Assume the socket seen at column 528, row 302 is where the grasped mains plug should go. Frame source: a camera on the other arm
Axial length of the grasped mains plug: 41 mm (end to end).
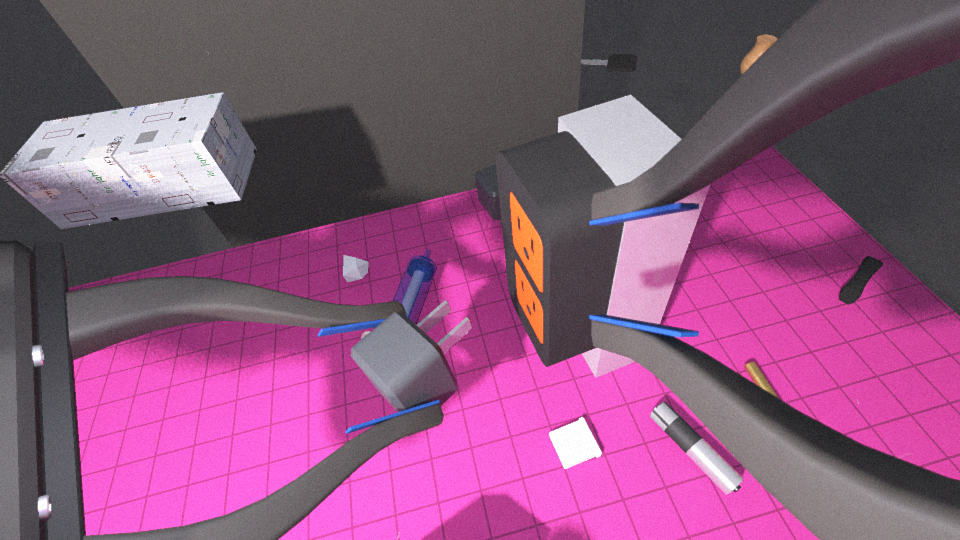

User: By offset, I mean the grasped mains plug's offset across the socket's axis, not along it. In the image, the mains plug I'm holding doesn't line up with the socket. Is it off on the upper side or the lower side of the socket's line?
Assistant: upper
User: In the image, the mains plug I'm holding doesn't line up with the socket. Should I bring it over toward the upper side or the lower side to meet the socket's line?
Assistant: lower
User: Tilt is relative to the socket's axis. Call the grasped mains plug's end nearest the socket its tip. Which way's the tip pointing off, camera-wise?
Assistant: Away from the camera.
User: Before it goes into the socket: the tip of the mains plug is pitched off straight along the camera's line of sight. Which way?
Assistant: Away from the lens
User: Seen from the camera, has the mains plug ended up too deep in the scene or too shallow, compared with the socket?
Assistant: Too shallow
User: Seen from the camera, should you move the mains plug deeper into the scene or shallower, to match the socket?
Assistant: Deeper
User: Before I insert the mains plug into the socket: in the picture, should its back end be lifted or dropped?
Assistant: Lifted
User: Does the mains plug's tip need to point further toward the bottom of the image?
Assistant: Yes
